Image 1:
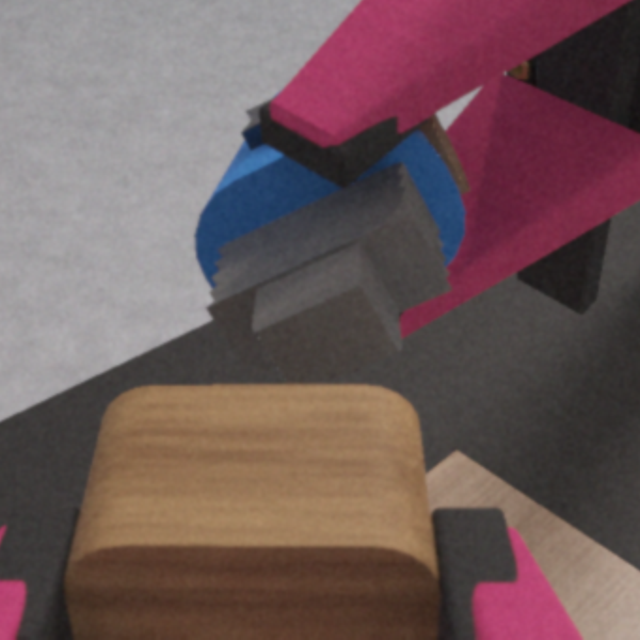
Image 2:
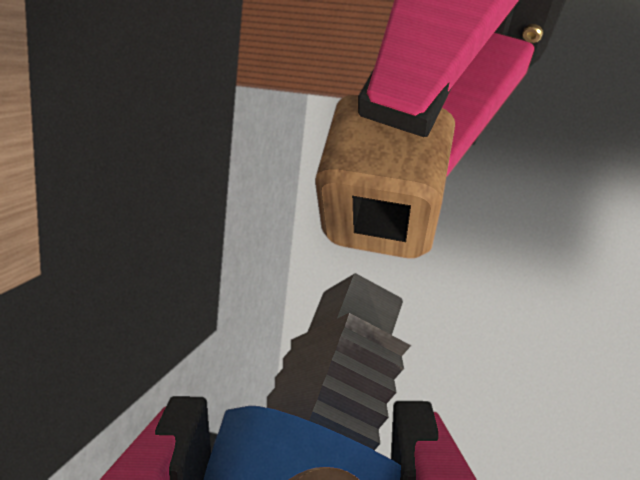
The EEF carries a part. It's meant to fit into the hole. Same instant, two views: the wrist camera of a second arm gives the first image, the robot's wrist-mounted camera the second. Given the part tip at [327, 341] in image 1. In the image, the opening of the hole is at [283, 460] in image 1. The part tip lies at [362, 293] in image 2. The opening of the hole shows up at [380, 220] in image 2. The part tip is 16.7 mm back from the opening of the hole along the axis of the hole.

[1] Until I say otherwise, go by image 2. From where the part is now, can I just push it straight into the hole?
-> No. Swing the part's tail end 7 deg right, pivoting on its tip. Twist it 27 deg counterclockwise, as seen from its tail end. Move the part 4.1 mm away from the camera. Then guide it straight in.
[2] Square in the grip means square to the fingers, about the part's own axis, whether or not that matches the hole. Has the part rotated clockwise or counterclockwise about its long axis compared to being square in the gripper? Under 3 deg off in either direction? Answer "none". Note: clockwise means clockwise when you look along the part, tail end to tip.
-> clockwise
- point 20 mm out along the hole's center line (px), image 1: [287, 322]
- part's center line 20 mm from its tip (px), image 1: [328, 252]
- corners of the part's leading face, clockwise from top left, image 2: [326, 290], [355, 272], [402, 298], [368, 312]
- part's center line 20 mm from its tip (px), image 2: [319, 409]
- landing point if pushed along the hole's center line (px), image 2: [381, 208]
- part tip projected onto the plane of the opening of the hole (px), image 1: [329, 460]
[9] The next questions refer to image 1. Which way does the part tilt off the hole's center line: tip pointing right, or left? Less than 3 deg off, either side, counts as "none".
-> none
